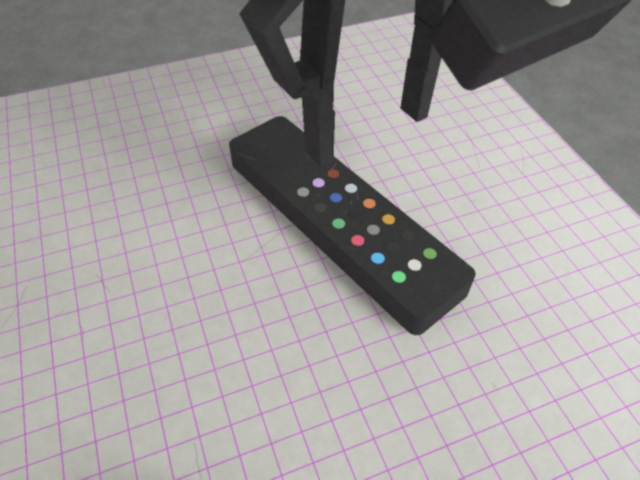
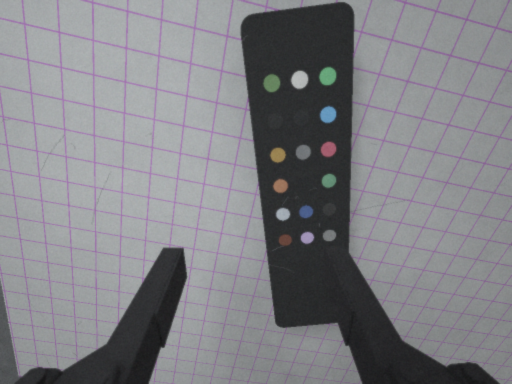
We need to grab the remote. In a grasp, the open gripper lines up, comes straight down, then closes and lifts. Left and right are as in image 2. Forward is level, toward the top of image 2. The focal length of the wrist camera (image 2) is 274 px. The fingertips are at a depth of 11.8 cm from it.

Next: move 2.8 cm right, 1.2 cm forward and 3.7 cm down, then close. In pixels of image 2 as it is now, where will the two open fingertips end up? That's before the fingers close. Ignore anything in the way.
(251, 199) and (361, 198)

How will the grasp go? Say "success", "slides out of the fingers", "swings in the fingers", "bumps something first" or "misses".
success

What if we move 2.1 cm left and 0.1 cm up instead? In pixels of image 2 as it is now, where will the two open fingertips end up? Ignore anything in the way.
(134, 264) and (273, 263)

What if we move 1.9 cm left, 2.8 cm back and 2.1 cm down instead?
(164, 280) and (273, 279)

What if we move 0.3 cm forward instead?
(184, 257) and (323, 256)

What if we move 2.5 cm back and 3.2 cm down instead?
(202, 262) and (305, 261)
